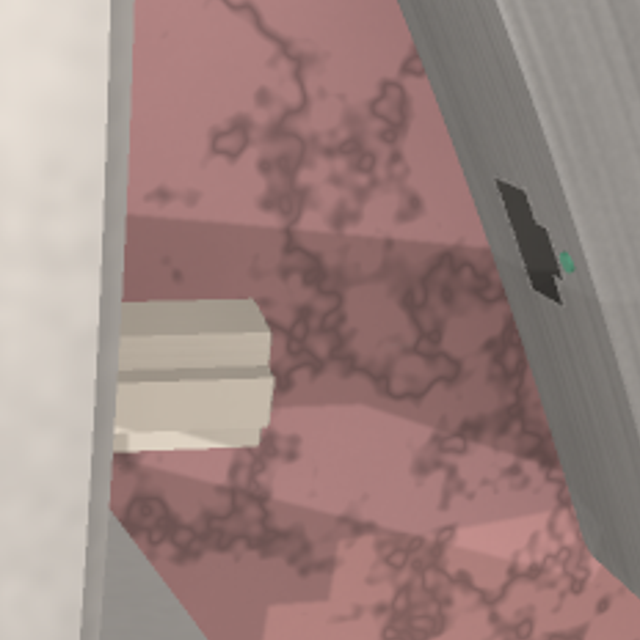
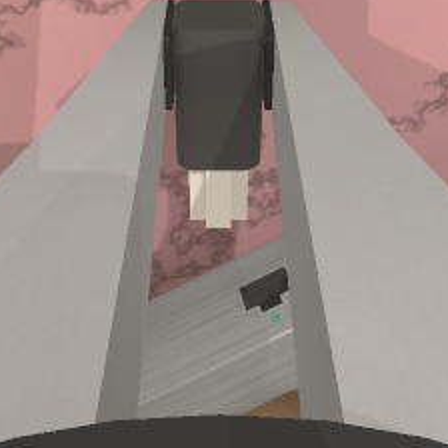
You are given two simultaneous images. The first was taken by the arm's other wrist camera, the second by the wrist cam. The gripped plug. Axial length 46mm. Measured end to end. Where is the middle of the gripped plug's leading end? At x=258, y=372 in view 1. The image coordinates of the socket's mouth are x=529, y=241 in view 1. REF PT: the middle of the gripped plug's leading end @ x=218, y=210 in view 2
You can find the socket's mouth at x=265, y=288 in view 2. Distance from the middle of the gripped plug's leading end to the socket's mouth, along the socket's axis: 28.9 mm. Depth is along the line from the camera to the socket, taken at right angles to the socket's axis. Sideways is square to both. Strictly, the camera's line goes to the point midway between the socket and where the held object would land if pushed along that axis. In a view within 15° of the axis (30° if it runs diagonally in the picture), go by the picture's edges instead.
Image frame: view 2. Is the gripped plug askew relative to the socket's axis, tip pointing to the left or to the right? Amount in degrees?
Left, 24°
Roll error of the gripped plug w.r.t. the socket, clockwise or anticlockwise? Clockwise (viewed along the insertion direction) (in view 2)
Clockwise
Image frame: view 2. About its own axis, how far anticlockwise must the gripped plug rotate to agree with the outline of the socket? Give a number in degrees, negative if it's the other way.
12
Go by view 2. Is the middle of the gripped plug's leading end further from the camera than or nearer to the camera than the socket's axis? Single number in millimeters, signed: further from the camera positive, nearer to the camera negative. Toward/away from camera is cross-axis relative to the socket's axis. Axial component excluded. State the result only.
-0.9
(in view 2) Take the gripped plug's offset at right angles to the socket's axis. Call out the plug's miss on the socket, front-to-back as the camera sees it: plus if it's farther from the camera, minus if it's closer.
-0.9 mm
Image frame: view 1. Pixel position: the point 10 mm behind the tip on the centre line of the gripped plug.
x=150, y=376
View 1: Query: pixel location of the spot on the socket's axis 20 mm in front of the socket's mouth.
x=343, y=332
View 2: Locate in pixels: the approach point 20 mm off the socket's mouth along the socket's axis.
x=232, y=234
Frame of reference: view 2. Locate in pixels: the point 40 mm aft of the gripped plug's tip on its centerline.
x=218, y=42
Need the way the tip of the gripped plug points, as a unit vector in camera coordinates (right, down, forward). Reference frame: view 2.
[0.00, 0.88, 0.47]
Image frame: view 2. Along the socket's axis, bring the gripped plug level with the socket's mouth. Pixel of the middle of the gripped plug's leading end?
x=268, y=290
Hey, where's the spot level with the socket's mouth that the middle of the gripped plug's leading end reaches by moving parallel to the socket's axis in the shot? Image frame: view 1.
x=531, y=238
